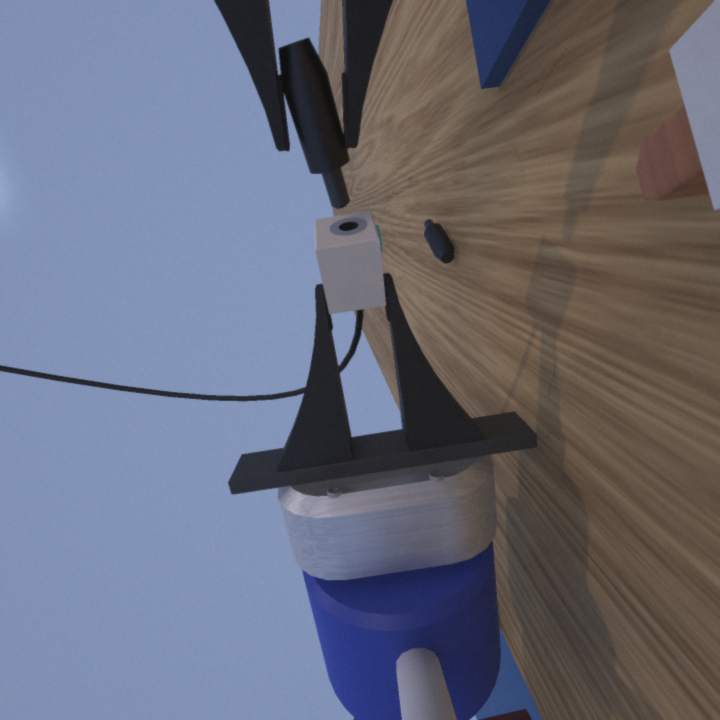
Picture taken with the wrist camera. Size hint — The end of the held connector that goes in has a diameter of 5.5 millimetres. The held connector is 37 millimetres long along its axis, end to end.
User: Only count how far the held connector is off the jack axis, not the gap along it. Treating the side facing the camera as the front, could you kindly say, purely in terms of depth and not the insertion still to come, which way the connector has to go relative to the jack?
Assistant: Toward the back

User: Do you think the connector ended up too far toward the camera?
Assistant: Yes

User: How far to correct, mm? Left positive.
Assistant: -1 mm

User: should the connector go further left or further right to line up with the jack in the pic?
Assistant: further right

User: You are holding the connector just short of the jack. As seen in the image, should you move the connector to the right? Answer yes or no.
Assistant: Yes

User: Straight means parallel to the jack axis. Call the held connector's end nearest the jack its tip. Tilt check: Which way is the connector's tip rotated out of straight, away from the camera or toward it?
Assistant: The tip is rotated 2.9° toward the camera.

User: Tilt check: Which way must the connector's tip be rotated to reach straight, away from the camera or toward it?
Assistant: The tip must be rotated 2.9° away from the camera.

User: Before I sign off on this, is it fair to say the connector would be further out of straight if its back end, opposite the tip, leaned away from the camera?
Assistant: Yes

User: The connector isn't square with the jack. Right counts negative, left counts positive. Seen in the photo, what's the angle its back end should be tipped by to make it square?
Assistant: -7.4°

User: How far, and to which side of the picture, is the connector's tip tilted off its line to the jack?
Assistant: 7.4° to the right
